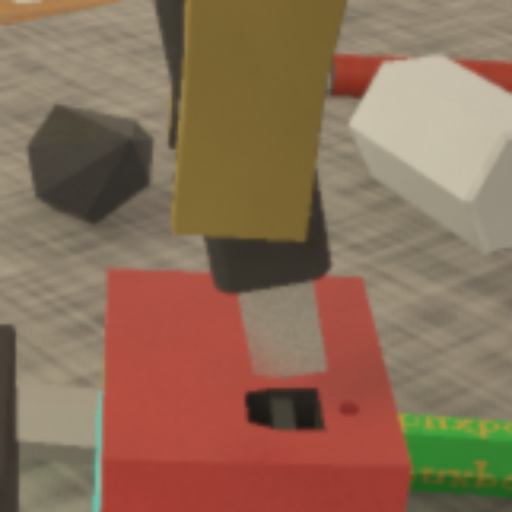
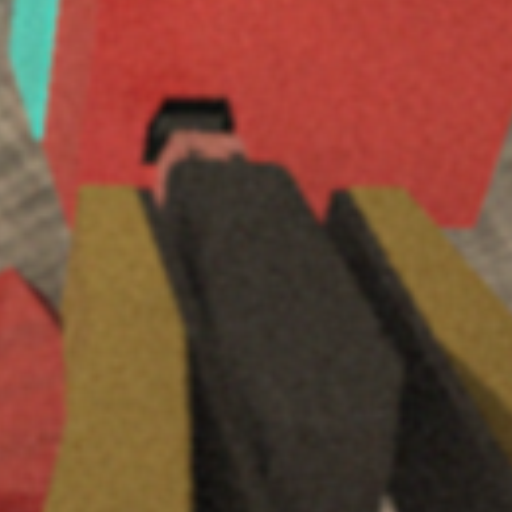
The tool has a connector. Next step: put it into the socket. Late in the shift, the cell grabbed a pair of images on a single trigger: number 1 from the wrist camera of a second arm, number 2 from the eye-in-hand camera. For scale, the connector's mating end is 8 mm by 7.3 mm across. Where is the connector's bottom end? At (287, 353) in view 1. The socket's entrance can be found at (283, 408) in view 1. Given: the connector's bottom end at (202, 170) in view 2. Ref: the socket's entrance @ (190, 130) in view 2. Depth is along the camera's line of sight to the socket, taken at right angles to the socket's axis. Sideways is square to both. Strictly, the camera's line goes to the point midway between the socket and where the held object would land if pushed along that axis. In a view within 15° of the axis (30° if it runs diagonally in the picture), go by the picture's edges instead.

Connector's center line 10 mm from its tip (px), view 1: (273, 274)
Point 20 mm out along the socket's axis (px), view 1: (300, 233)
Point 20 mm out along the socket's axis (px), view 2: (255, 260)
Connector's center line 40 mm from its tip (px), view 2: (292, 399)
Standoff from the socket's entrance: 7.0 mm
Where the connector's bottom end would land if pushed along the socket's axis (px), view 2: (181, 128)
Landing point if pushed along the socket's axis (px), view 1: (282, 412)
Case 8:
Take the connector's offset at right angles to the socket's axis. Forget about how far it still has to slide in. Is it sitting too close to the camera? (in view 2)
Yes
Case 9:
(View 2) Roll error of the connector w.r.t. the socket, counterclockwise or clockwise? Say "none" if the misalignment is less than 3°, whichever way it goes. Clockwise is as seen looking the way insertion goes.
none
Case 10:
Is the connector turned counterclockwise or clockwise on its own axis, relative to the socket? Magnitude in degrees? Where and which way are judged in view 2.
0°
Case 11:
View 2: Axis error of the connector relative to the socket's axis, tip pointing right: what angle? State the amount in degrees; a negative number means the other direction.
2
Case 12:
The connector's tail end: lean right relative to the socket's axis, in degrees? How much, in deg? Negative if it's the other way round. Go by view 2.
-2
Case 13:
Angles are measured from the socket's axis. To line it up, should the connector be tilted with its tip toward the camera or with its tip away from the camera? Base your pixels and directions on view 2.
Tilt it 16° with its tip toward the camera.
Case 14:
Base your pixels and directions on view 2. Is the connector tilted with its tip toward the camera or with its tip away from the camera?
It's tilted 16° with its tip away from the camera.
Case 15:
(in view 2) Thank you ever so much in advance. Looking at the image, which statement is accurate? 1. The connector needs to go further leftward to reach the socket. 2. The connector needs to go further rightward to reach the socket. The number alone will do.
2
